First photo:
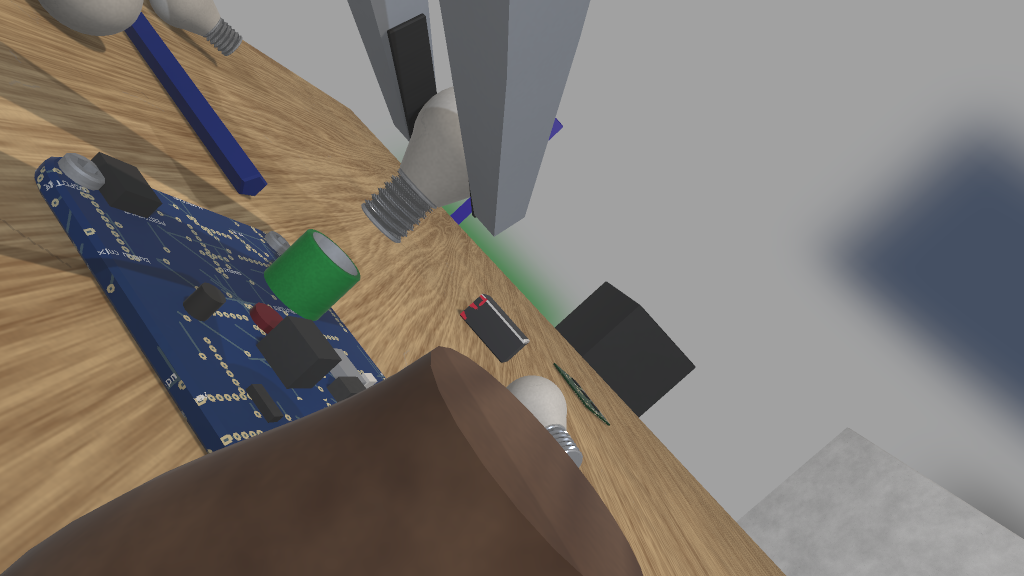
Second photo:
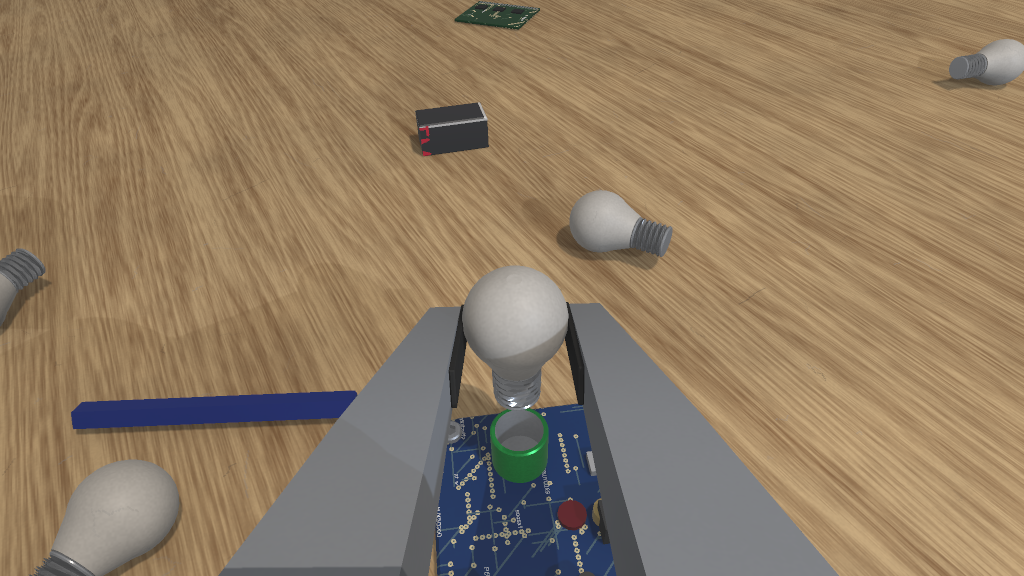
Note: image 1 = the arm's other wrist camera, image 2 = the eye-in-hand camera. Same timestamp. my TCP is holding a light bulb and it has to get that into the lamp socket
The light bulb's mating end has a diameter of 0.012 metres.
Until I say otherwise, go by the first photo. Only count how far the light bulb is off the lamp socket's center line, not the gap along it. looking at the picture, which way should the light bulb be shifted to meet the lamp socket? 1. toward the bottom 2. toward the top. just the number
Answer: 2
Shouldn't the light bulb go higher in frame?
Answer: Yes
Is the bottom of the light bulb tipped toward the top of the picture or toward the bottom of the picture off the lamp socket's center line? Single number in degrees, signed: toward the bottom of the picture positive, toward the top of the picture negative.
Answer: 0
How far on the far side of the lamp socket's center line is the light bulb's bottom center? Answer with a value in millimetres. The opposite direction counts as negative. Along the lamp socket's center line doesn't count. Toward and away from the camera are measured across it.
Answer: 3
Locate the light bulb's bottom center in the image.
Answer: [379, 224]
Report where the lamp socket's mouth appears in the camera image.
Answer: [335, 253]
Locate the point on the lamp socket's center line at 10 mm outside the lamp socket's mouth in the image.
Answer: [369, 221]
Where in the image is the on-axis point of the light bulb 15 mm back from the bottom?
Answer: [429, 177]
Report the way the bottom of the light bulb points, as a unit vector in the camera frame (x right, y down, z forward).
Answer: [-0.74, 0.67, 0.07]
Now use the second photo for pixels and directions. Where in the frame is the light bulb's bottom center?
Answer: [517, 392]
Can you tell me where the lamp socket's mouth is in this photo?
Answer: [519, 429]
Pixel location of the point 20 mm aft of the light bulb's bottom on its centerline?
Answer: [515, 337]
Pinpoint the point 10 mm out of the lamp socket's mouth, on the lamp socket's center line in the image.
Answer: [518, 406]
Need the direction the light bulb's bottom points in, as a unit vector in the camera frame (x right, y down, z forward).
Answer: [0.02, 0.74, 0.68]
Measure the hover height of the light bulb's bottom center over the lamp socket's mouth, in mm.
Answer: 11
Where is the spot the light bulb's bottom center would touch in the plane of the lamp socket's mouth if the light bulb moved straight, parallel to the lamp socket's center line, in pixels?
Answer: [517, 417]
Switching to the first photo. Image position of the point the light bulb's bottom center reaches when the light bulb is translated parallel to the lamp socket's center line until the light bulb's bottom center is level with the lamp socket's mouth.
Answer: [344, 257]
